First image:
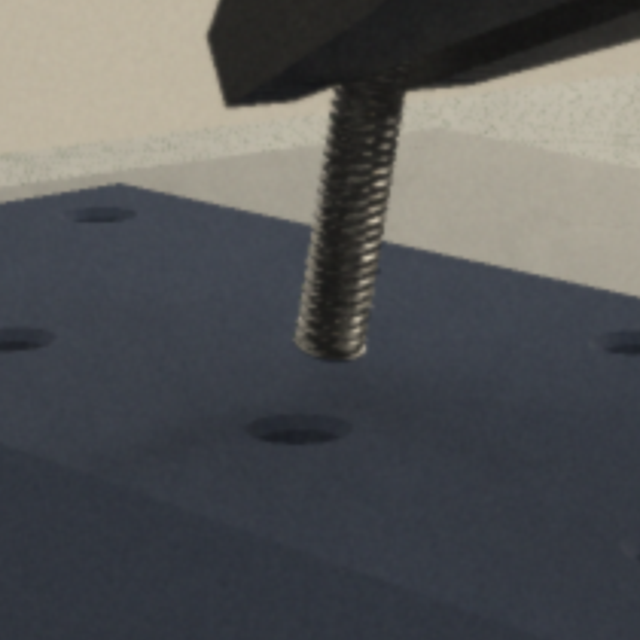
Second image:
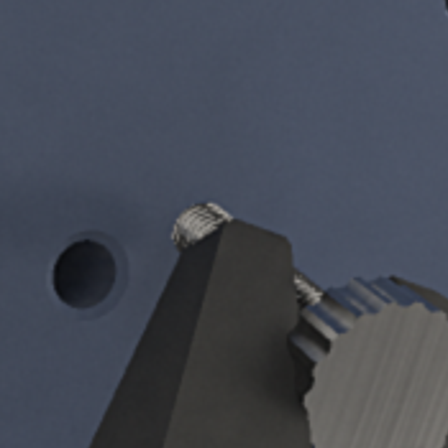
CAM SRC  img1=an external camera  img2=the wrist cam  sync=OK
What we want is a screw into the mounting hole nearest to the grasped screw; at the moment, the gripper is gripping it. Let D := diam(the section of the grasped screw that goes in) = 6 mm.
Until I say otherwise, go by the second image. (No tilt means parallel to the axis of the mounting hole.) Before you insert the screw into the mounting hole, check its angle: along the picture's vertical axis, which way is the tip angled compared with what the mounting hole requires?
Up

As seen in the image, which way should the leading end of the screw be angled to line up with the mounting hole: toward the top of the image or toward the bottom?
bottom

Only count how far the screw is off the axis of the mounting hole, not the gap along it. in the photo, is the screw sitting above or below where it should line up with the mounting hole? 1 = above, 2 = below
1

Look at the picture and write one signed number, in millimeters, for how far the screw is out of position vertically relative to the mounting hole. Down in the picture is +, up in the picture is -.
-7 mm

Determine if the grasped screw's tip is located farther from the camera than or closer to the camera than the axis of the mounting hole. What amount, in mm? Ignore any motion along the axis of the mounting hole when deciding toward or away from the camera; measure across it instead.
farther, 9 mm

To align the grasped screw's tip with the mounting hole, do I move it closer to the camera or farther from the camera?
closer
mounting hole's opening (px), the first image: (298, 428)
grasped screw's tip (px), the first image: (328, 347)
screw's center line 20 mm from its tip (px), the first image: (365, 116)
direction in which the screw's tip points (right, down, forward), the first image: [-0.14, 0.97, 0.21]
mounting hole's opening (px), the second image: (88, 275)
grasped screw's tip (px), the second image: (199, 230)
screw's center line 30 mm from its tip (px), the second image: (344, 355)
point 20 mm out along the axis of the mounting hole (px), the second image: (179, 302)
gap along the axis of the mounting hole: 4 mm
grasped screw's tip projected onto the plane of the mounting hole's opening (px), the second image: (183, 227)
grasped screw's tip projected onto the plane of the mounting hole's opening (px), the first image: (329, 392)
